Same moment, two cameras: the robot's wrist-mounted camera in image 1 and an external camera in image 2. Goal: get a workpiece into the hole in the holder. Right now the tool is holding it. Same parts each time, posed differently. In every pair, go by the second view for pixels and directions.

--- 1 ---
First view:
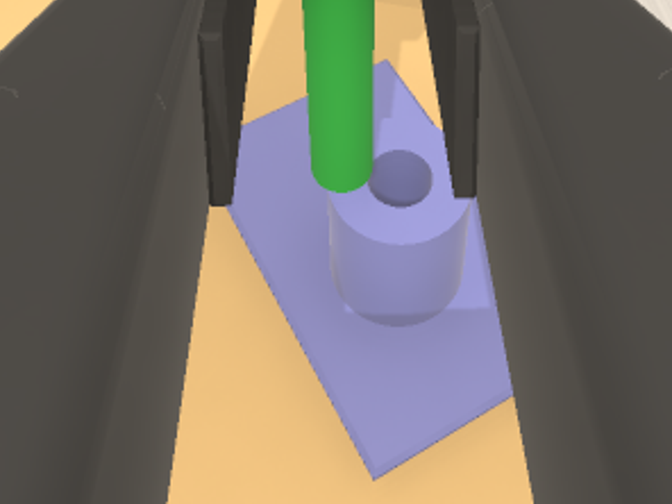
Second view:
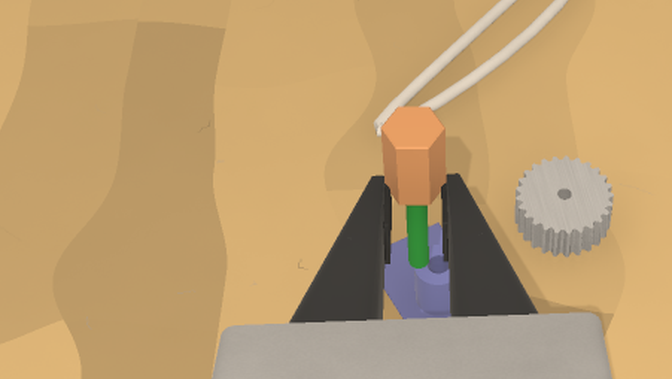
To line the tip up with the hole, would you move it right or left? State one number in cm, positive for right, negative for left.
0.72
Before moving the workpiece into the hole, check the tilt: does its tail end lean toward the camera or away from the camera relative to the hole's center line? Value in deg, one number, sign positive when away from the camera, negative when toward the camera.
0
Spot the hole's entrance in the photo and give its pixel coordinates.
[438, 264]
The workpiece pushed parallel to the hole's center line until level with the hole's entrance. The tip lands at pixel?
[419, 265]
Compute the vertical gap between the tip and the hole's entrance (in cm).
0.37

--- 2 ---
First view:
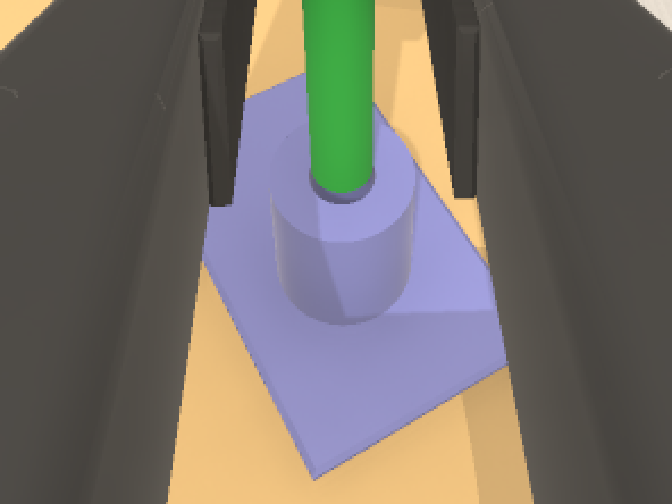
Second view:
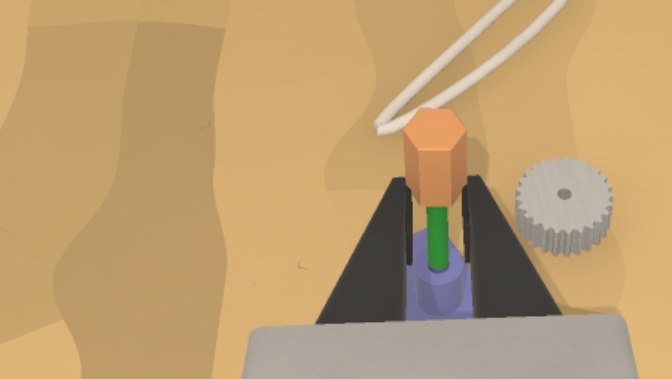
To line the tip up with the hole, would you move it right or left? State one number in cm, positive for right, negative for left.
0.00
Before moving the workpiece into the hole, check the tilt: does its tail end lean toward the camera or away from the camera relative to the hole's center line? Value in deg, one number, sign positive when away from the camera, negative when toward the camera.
0
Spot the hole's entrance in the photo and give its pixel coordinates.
[438, 264]
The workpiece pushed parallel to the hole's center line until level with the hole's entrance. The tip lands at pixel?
[438, 264]
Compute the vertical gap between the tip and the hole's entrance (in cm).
0.21

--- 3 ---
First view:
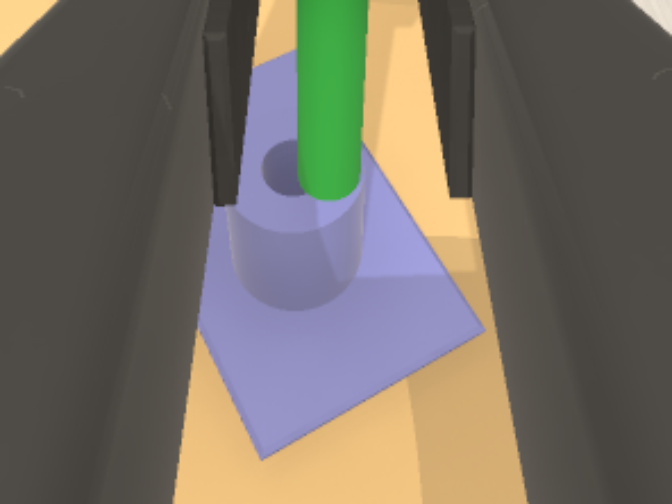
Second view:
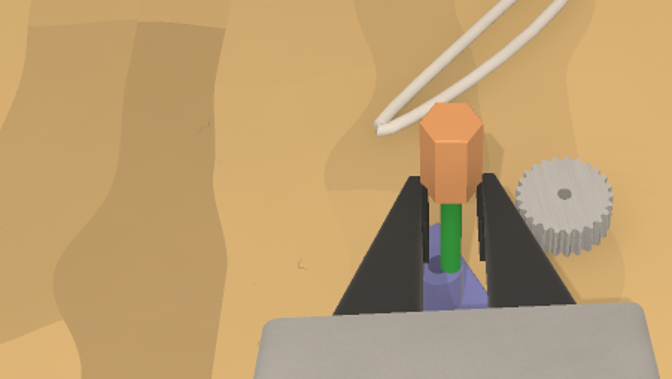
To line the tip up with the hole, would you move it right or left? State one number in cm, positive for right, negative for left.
-0.45
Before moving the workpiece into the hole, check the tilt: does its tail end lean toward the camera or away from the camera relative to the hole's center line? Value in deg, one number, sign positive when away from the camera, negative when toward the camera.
3
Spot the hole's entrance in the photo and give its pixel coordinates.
[438, 264]
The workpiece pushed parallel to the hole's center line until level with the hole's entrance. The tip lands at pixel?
[450, 274]
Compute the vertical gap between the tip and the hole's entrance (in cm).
0.56

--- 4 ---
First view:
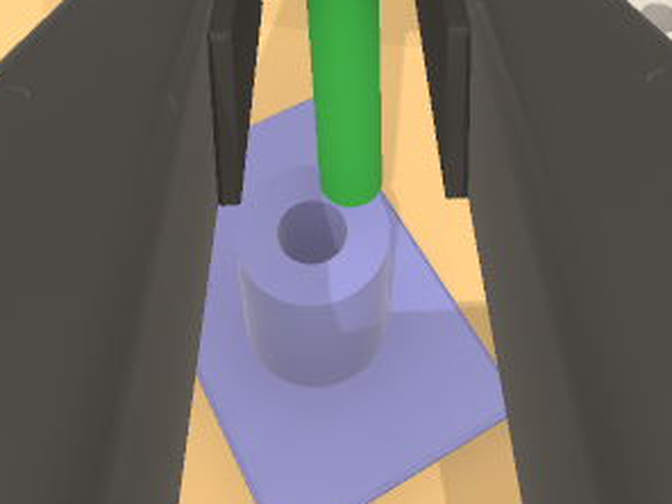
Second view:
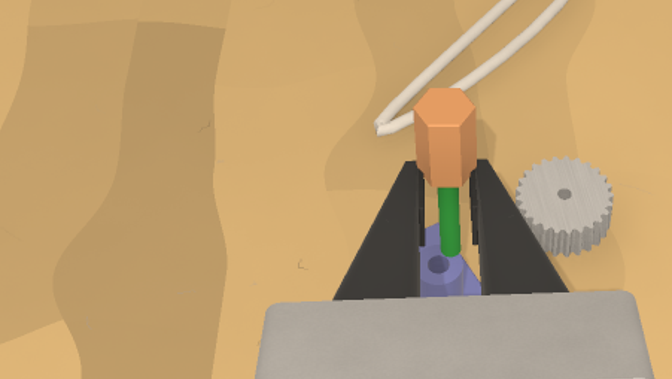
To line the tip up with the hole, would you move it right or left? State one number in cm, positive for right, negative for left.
-0.47
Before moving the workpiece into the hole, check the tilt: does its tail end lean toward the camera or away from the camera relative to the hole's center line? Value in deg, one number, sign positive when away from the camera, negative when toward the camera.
4
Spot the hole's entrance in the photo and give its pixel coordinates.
[438, 264]
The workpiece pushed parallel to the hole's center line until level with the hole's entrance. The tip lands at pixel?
[450, 250]
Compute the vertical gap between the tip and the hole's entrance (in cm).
0.07

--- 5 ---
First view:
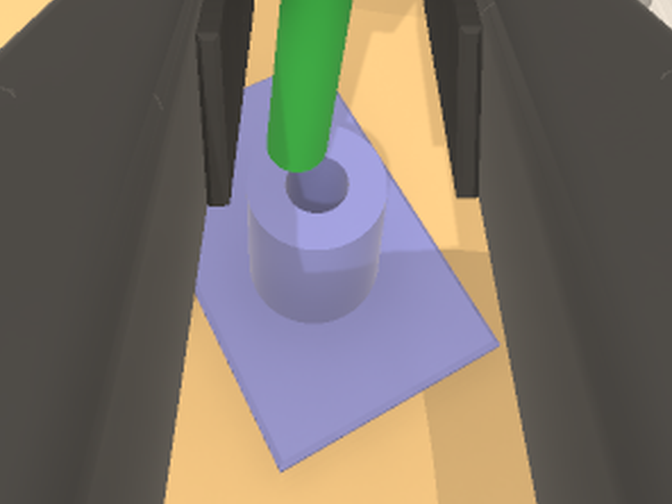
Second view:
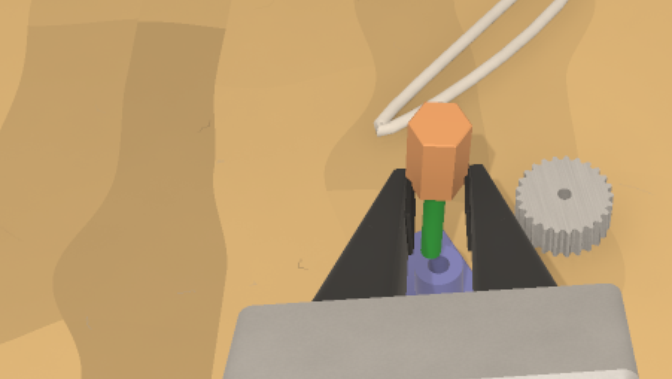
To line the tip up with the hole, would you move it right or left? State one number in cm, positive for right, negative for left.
0.27
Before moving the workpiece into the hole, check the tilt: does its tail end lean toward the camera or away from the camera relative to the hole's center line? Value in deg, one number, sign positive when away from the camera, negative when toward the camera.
-3
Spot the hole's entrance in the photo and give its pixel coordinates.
[438, 264]
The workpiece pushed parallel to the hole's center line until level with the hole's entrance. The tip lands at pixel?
[431, 263]
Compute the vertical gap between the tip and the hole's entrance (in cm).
0.81
